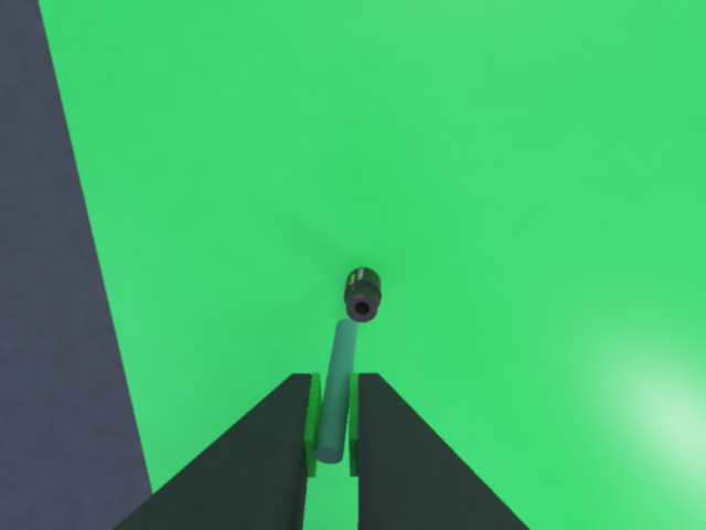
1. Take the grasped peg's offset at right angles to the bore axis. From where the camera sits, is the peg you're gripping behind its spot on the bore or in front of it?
In front
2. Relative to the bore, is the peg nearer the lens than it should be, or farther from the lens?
Nearer
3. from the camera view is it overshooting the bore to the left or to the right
to the left
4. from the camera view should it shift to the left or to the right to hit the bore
to the right
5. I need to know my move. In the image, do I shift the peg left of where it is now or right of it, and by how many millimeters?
Right of it, 5.3 mm
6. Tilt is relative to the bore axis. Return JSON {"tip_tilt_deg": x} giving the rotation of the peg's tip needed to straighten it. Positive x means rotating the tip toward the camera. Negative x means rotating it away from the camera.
{"tip_tilt_deg": -13}
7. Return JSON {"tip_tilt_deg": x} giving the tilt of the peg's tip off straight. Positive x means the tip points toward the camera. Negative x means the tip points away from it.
{"tip_tilt_deg": 13}
